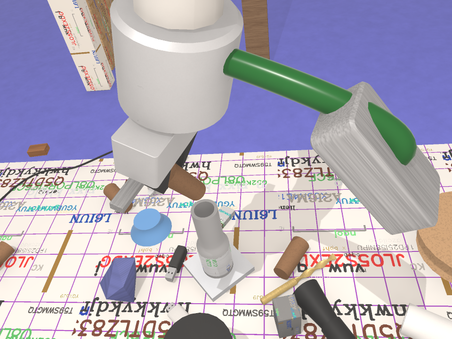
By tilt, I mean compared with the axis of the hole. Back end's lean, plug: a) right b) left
b
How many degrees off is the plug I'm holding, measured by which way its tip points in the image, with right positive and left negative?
27°
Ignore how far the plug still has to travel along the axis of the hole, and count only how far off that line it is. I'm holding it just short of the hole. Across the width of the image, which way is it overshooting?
To the left.
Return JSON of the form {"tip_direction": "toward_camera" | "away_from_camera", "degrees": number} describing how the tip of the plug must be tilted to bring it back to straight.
{"tip_direction": "toward_camera", "degrees": 12}
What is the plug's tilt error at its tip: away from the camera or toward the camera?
The tip is off by 12° away from the camera.
